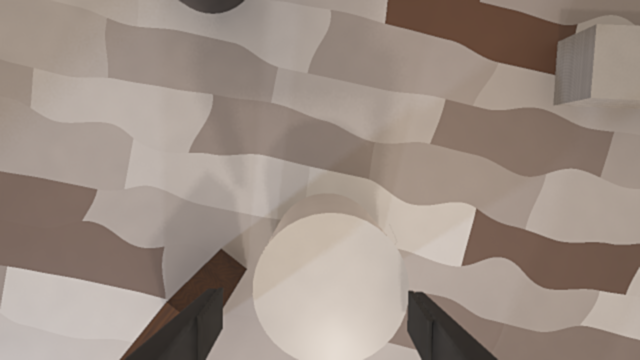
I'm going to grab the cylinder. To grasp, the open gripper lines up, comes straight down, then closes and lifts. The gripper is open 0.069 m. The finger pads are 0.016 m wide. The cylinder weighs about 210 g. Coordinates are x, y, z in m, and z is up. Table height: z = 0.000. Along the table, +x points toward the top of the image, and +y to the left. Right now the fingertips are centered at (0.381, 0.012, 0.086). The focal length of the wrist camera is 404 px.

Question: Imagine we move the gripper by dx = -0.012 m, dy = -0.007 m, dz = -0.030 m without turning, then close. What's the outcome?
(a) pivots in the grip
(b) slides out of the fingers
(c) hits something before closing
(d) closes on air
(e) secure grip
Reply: e

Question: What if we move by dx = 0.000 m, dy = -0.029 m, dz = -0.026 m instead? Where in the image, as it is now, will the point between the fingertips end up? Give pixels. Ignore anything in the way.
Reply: (382, 286)

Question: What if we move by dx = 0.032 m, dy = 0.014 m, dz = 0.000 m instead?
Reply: (276, 225)

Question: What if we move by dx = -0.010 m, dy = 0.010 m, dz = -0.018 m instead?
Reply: (291, 316)

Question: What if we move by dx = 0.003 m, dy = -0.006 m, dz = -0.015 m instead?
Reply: (330, 289)

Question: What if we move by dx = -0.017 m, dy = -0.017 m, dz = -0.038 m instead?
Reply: (352, 313)

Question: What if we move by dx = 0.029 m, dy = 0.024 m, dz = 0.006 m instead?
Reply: (246, 235)

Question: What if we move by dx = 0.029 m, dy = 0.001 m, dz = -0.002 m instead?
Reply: (313, 232)
